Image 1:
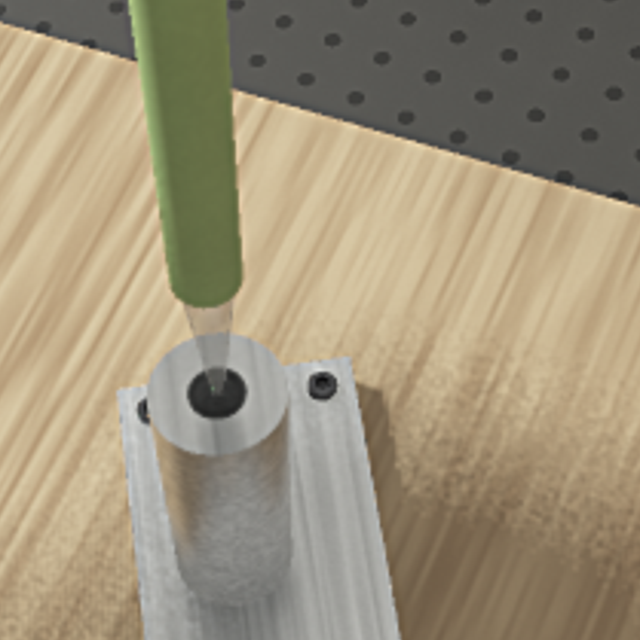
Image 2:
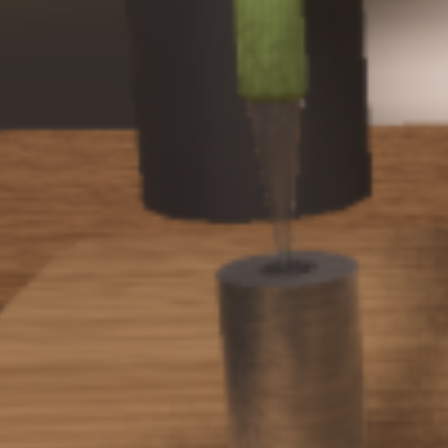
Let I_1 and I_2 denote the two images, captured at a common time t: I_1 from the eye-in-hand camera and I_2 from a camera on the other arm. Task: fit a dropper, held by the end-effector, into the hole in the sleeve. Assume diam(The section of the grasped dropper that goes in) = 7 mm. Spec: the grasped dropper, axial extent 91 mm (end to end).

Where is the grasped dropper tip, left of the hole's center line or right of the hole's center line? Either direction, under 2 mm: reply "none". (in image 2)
none

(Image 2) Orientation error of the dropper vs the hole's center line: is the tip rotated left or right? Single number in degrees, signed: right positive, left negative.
0

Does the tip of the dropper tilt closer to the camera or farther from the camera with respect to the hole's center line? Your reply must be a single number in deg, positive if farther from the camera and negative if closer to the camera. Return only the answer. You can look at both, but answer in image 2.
0
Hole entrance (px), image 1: (217, 393)
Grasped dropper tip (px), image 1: (217, 390)
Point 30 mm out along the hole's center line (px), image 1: (201, 239)
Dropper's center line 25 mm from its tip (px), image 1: (204, 266)
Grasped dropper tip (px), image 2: (285, 267)
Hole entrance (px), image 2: (287, 268)
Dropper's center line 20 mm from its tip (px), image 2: (275, 115)
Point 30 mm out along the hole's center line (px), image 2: (272, 37)
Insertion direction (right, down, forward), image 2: [0.04, 0.97, 0.25]
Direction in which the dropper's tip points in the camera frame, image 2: [0.04, 0.97, 0.24]
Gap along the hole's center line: 0.2 mm
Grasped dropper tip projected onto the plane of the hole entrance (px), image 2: (285, 268)
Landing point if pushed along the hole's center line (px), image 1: (217, 391)
